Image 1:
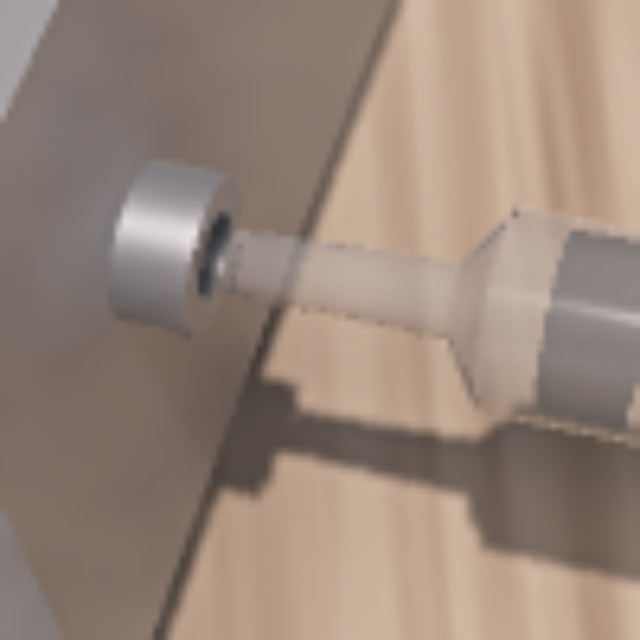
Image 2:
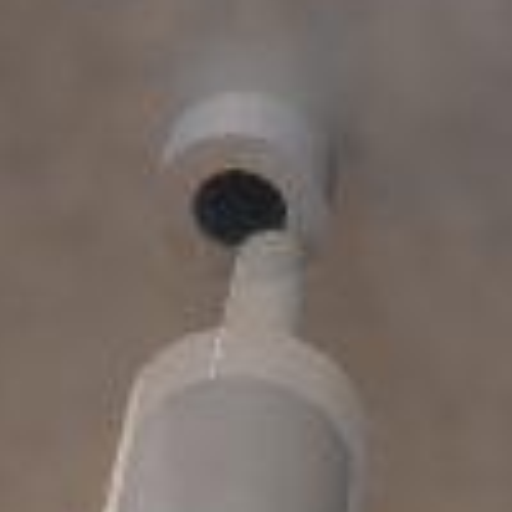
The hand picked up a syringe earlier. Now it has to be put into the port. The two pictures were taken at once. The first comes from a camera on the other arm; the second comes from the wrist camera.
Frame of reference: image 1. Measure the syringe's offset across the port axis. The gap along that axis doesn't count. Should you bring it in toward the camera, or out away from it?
In toward the camera
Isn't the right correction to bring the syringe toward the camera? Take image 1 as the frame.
Yes
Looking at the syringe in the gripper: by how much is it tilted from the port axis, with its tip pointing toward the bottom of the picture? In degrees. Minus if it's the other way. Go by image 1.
2.7
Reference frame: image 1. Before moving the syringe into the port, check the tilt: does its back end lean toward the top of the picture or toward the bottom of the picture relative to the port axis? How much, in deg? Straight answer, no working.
2.7° up
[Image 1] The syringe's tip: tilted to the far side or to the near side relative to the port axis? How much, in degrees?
0.2° to the far side
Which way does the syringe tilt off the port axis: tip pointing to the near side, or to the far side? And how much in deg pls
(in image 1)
0.2° to the far side
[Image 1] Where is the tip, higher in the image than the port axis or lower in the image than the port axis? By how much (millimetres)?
0.1 mm lower
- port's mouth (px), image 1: (214,255)
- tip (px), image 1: (232,261)
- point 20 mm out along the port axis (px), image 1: (495,320)
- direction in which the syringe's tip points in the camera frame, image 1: [-0.97, -0.22, 0.08]
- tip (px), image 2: (272,260)
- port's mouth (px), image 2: (239,211)
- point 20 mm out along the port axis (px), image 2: (197,391)
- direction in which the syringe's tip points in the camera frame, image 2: [0.02, -0.65, 0.76]
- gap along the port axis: 0.3 mm
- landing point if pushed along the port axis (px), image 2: (272,258)
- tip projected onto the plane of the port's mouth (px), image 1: (228,260)
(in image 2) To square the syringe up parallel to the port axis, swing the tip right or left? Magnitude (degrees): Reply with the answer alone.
1.7° right
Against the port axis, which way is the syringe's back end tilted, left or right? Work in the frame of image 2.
right
